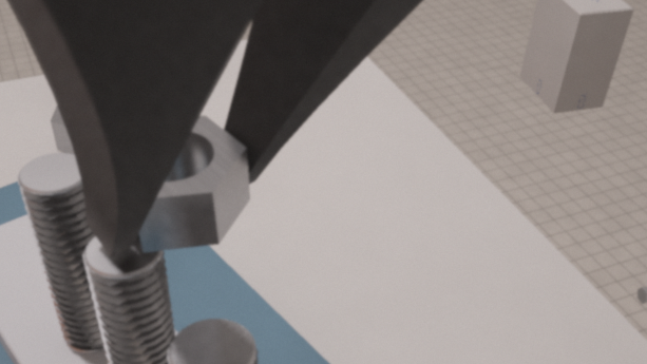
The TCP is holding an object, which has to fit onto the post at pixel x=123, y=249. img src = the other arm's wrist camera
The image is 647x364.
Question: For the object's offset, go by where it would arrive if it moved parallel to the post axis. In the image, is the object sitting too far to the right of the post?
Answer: Yes
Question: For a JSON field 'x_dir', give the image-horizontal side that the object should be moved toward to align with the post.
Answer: left
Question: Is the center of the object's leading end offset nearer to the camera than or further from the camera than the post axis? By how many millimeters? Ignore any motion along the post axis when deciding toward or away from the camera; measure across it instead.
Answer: Further, 8 mm
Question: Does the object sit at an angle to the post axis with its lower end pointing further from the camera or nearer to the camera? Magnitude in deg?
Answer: Further, 1 degree
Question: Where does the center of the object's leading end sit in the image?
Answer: (179, 207)
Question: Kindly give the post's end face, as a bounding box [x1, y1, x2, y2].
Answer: [86, 225, 159, 274]
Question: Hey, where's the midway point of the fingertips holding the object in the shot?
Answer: (174, 205)
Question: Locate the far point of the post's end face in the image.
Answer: (120, 226)
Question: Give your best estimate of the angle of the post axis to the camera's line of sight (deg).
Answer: 49 degrees
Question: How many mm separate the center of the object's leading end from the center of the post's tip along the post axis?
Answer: 2 mm
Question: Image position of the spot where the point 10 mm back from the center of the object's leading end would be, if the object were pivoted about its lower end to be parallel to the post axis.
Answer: (175, 168)
